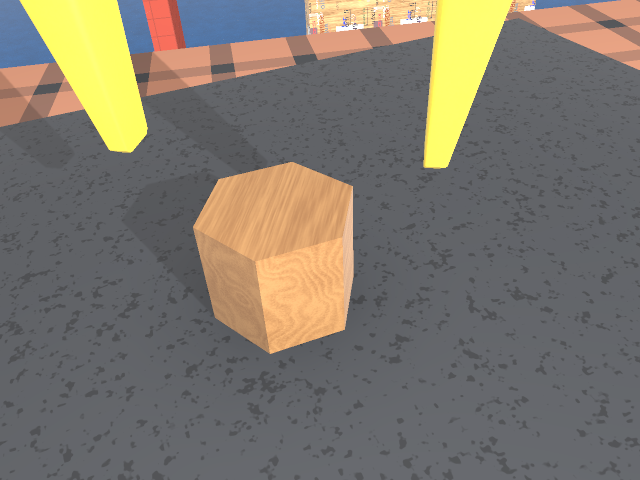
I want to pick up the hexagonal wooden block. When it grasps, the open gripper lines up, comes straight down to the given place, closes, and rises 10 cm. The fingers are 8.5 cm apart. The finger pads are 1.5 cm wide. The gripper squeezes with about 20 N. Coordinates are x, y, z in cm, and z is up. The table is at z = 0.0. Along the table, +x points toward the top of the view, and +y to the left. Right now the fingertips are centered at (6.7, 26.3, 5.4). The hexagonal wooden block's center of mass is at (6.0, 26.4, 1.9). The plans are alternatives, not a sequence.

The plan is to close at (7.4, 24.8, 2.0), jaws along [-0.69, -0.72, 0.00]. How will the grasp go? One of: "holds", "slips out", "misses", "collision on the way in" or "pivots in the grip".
slips out

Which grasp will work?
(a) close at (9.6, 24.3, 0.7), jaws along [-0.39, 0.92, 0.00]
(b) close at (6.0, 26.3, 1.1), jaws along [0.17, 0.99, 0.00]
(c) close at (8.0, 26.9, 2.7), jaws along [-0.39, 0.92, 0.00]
(b)

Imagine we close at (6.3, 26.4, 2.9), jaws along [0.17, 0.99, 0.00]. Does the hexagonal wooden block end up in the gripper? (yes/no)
yes
